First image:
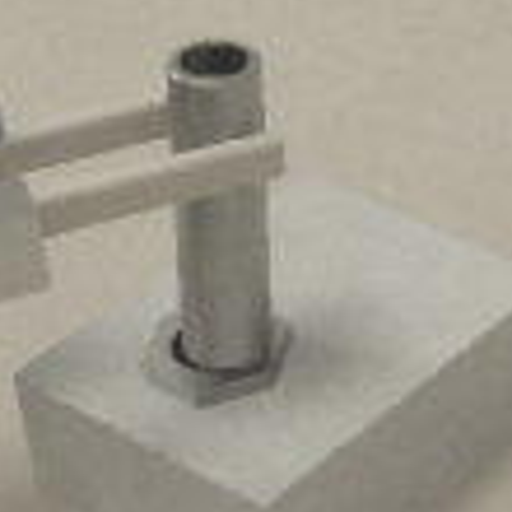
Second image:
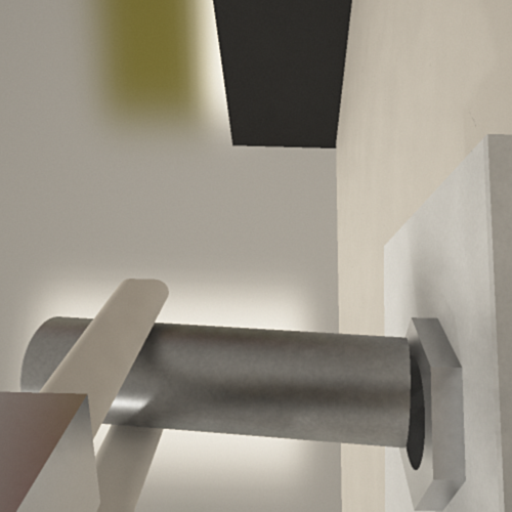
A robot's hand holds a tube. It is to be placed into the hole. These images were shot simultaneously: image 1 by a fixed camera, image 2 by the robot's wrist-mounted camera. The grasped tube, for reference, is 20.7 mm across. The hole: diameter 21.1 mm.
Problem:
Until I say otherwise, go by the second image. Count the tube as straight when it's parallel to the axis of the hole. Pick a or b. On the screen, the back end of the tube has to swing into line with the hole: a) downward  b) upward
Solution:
a

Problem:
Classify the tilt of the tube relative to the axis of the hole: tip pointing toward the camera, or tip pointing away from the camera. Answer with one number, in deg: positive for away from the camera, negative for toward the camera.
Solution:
-6

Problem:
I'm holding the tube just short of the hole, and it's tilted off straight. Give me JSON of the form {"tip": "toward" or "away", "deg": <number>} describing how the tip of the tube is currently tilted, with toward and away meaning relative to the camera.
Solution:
{"tip": "toward", "deg": 6}
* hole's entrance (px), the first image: (215, 342)
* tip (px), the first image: (227, 342)
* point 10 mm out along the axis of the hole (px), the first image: (209, 307)
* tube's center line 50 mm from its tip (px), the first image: (218, 153)
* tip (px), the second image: (405, 391)
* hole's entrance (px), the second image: (412, 410)
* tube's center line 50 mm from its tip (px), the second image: (157, 374)
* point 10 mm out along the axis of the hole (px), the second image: (360, 409)
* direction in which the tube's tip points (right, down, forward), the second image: [0.99, 0.04, -0.10]
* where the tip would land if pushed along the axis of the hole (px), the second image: (411, 391)
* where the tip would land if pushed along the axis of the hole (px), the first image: (228, 346)

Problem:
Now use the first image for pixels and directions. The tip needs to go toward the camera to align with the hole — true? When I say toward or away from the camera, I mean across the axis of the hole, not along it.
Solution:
no
